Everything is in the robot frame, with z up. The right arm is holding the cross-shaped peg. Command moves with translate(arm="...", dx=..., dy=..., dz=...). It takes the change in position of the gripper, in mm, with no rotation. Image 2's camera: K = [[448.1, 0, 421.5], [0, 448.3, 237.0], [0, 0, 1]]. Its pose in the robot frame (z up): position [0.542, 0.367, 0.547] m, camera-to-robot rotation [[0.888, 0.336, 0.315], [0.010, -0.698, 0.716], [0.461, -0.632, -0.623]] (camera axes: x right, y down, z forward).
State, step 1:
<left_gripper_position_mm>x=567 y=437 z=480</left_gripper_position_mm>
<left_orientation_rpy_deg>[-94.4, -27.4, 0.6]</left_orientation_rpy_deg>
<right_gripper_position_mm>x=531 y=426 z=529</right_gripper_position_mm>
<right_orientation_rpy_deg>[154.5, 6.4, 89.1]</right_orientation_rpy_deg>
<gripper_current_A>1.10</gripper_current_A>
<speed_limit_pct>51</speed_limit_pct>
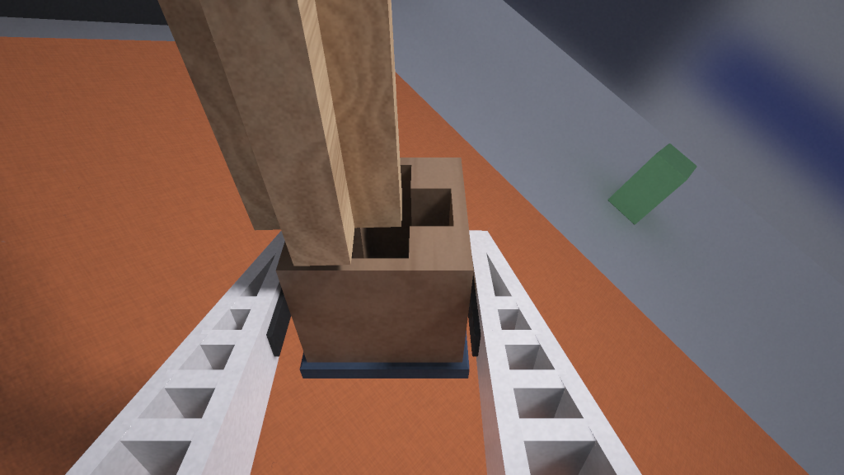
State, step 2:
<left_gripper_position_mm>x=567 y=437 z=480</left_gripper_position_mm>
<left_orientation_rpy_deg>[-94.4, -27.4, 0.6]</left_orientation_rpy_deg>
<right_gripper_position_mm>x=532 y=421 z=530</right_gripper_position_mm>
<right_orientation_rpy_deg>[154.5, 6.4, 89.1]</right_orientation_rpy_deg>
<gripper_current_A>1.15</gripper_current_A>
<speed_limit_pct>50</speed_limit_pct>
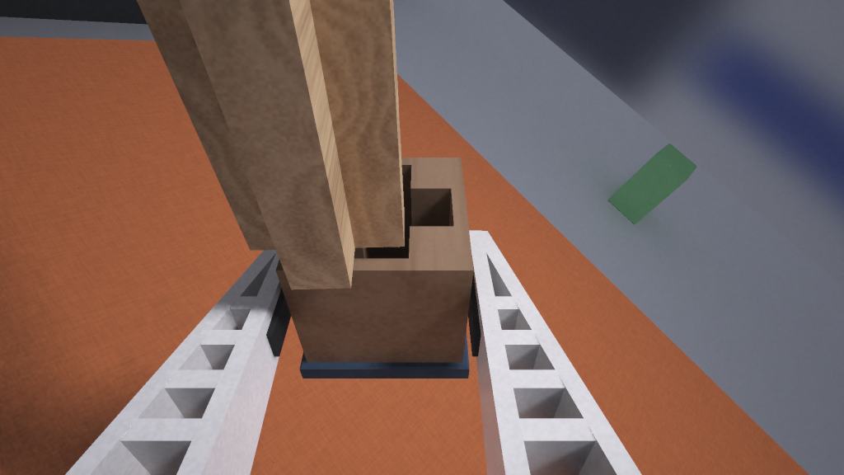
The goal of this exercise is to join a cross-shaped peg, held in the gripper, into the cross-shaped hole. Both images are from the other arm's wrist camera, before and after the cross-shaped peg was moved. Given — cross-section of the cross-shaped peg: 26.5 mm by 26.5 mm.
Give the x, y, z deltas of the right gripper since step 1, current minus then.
x=1 y=-5 z=1
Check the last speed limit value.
50%
